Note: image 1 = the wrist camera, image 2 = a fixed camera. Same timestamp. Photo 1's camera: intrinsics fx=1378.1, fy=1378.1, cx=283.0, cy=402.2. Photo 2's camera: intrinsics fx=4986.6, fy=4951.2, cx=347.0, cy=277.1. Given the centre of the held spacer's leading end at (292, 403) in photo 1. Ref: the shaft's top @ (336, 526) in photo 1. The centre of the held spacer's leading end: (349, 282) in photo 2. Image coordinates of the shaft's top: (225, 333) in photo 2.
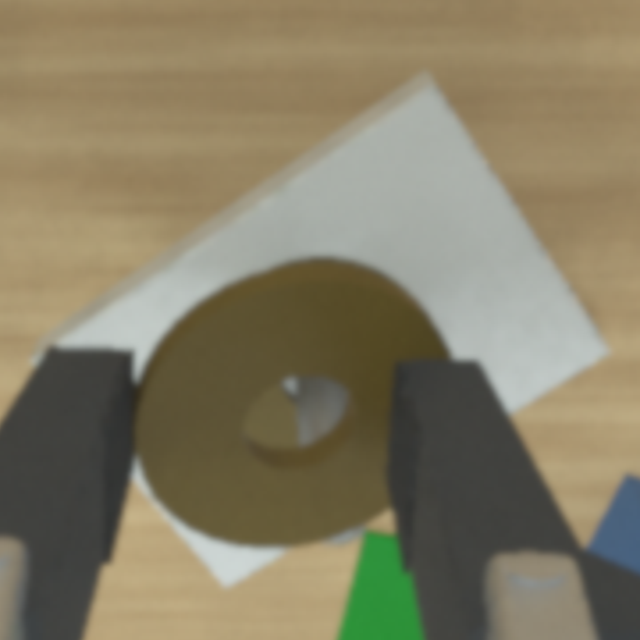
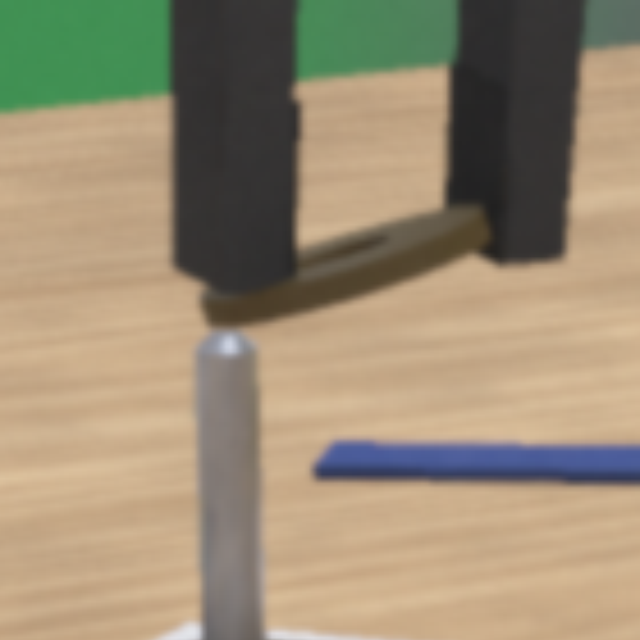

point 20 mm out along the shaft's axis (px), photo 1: (344, 612)
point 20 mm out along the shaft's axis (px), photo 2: (221, 186)
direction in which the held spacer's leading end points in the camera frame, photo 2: [0.30, 0.95, 0.12]
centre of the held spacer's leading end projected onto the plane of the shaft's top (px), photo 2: (350, 355)
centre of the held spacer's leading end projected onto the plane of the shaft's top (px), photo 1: (290, 369)

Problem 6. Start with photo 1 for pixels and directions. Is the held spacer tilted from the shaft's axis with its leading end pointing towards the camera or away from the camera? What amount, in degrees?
12° towards

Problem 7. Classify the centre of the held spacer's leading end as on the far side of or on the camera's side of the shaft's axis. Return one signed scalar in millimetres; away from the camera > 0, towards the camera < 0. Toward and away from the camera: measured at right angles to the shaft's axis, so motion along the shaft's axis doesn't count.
-23.2

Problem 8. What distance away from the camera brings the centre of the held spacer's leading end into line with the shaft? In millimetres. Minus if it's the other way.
23.2
